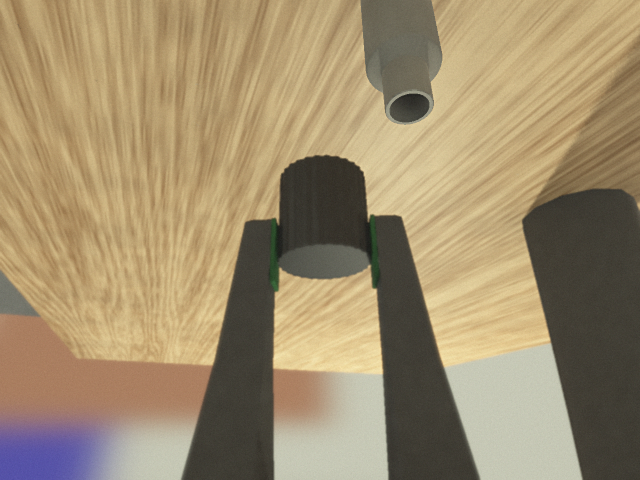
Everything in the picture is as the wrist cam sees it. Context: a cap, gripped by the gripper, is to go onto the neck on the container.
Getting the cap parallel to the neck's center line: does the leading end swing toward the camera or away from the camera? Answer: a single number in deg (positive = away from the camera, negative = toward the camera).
0.8
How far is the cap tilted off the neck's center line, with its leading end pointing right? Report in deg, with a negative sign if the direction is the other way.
-0.7
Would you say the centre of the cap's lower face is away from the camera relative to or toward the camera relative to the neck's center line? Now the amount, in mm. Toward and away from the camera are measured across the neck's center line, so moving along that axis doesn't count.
toward, 17.9 mm
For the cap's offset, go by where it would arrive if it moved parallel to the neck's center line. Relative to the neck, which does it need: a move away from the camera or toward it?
away
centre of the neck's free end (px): [409, 108]
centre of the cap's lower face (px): [322, 181]
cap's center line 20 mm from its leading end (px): [324, 255]
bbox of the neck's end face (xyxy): [385, 89, 434, 125]
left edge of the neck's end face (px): [385, 111]
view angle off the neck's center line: 47.0°
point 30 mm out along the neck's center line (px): [420, 187]
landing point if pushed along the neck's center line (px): [321, 74]
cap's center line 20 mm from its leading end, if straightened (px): [323, 254]
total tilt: 1.0°
